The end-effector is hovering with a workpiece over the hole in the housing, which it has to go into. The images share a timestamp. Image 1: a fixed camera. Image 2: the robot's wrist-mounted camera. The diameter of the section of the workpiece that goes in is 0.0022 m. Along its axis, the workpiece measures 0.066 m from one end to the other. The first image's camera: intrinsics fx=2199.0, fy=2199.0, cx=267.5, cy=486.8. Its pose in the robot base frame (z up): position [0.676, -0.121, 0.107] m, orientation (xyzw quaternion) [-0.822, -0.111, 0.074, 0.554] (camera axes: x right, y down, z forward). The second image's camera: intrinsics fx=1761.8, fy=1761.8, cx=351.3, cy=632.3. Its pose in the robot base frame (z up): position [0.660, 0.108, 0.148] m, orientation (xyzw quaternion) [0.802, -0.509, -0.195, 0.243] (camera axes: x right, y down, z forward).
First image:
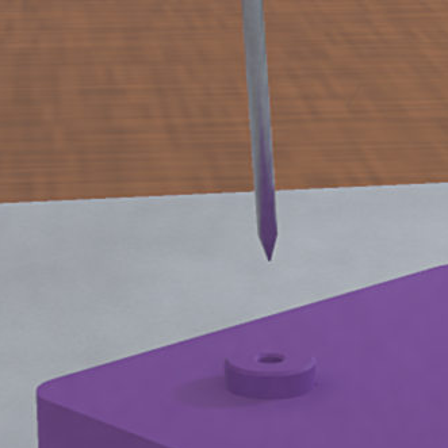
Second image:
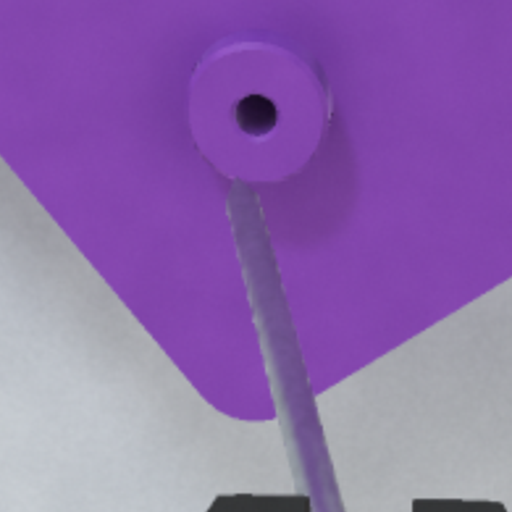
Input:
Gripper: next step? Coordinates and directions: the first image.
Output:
Tilt the workpiece's tail end 3.4° right and 14.2° away from the camera, pivoting on its tip. Then slide it straight in.
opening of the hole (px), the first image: (269, 358)
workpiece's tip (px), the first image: (269, 260)
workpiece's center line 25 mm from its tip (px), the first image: (255, 49)
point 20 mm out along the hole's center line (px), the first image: (270, 182)
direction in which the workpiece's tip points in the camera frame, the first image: [0.06, 0.81, 0.59]
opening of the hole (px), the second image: (255, 117)
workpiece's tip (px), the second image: (236, 179)
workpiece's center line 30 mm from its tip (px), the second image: (306, 448)
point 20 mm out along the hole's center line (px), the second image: (219, 233)
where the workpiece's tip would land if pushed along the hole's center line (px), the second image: (255, 117)
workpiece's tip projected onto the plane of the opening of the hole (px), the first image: (269, 358)
